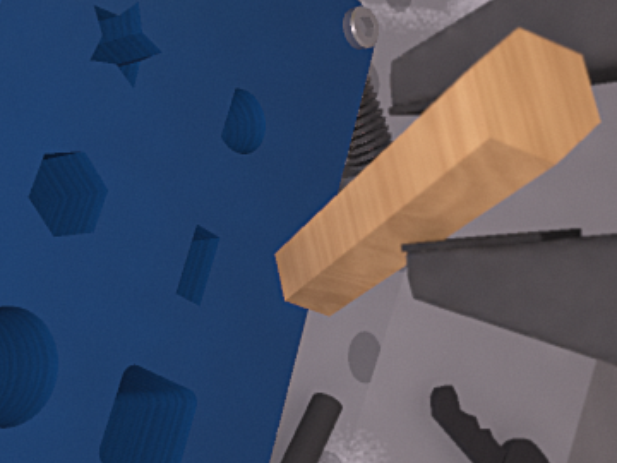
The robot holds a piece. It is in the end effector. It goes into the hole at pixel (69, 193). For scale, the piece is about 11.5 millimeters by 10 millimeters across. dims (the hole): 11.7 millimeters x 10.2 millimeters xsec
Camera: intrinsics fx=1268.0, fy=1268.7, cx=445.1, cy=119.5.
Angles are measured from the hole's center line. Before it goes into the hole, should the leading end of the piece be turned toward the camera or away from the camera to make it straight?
toward
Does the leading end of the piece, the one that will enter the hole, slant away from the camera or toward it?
away
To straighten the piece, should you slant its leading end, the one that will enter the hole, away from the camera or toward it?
toward
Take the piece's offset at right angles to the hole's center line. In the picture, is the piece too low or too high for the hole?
It's too low in the picture.
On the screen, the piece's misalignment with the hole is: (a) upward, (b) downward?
(b) downward
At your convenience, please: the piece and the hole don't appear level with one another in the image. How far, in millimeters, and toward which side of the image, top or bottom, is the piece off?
Toward the bottom, 13 mm
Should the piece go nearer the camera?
Yes
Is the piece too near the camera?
No
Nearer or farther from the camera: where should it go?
nearer
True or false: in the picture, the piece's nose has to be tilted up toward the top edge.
True
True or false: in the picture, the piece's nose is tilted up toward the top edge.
False
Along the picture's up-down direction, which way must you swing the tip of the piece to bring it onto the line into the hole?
Upward
